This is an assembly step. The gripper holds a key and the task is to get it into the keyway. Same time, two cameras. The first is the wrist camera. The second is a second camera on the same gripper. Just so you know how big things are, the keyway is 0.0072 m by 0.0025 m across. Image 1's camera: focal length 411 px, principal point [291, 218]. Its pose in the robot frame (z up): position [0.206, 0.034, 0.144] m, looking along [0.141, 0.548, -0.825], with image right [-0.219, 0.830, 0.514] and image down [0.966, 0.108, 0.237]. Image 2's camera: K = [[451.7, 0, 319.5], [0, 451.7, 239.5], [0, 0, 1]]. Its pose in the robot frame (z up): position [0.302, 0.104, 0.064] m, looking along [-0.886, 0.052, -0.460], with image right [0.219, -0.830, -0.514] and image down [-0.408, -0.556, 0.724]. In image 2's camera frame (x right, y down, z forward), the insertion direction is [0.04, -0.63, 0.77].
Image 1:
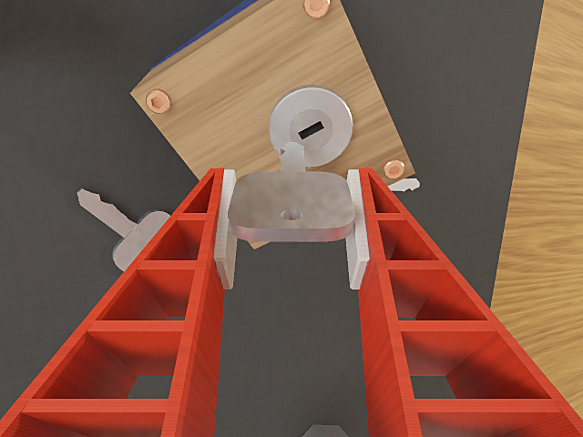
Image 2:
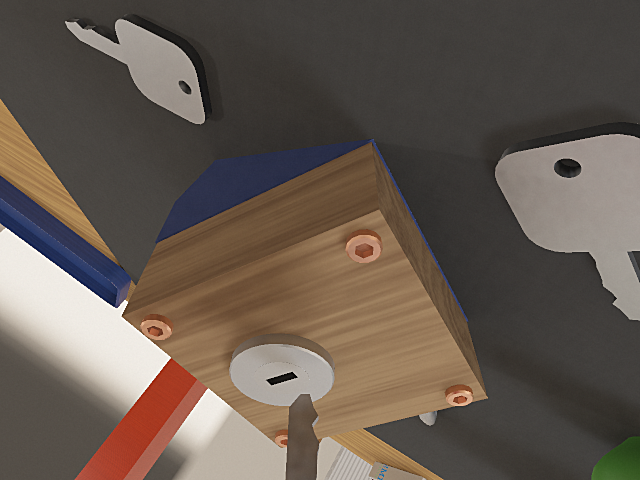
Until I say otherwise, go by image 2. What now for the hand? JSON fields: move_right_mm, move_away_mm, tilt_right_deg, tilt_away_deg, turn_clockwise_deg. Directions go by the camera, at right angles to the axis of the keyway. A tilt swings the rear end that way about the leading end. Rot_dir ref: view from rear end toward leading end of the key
{"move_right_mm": -5.5, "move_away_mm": 2.5, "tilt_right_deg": -2, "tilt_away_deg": -3, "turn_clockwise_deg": -29}
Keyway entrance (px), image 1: [311, 130]
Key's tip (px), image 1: [291, 145]
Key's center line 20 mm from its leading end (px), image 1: [291, 176]
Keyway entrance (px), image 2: [281, 378]
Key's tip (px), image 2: [305, 396]
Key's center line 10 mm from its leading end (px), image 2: [304, 443]
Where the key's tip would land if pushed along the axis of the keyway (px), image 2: [306, 374]
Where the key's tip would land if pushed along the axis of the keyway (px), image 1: [290, 137]
